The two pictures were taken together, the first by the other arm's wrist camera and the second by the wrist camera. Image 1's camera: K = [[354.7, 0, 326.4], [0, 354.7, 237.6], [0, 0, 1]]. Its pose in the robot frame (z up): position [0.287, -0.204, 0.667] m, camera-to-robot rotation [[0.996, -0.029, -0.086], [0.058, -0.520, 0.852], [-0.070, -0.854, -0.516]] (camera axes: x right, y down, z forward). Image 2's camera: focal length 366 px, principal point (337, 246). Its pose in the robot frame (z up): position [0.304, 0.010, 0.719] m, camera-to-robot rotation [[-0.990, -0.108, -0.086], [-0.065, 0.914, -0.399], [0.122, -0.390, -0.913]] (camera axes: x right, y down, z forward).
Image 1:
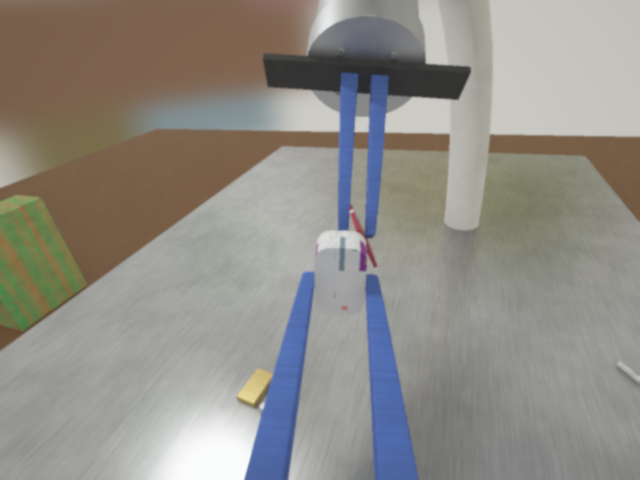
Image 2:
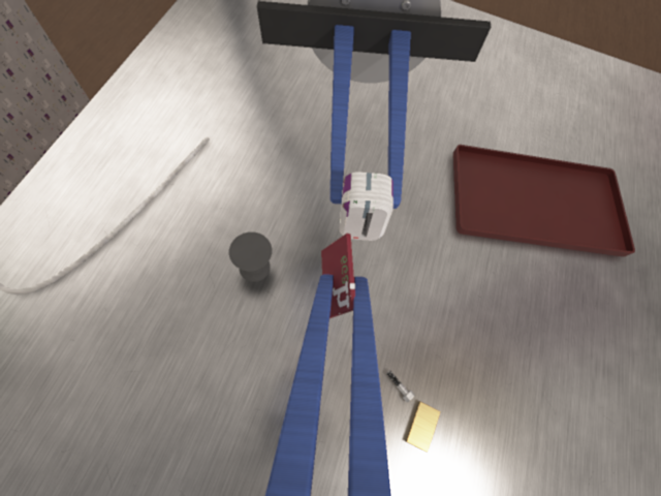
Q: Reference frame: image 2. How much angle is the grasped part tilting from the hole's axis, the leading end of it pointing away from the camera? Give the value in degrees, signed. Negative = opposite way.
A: -4
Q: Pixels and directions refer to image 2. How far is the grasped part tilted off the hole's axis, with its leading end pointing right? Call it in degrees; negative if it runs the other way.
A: -7
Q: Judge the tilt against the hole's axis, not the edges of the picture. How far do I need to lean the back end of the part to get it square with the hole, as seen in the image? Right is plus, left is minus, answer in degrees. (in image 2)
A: -7°
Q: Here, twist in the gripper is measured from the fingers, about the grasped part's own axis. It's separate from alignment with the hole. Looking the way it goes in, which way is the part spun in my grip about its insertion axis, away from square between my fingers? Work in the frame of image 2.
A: Clockwise
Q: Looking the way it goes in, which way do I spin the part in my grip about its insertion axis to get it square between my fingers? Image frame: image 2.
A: Counterclockwise
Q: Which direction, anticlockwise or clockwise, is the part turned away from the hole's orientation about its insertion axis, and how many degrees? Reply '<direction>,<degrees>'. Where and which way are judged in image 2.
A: clockwise,26
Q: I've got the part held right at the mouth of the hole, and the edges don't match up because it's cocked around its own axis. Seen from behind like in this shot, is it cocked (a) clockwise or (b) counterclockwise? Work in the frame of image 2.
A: a
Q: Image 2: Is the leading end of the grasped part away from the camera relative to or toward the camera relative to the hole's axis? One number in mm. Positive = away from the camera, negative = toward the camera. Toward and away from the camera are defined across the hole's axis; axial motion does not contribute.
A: -2
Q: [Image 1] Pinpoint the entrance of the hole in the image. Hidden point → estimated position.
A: (338, 262)
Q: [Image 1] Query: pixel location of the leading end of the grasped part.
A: (367, 249)
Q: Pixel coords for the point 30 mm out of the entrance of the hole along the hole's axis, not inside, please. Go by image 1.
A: (340, 230)
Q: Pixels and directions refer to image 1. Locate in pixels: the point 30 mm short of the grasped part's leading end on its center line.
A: (358, 223)
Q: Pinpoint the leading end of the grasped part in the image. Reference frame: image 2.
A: (335, 242)
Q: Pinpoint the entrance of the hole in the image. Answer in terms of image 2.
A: (366, 225)
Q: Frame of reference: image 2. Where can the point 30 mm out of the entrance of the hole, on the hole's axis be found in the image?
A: (364, 288)
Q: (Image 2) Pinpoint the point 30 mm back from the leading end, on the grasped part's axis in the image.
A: (339, 310)
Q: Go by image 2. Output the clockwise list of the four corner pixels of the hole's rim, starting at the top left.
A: (366, 212), (373, 213), (366, 237), (360, 236)
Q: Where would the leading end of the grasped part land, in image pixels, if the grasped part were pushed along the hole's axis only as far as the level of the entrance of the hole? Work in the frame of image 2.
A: (336, 221)
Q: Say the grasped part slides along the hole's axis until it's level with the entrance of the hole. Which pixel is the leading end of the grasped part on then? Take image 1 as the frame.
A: (368, 261)
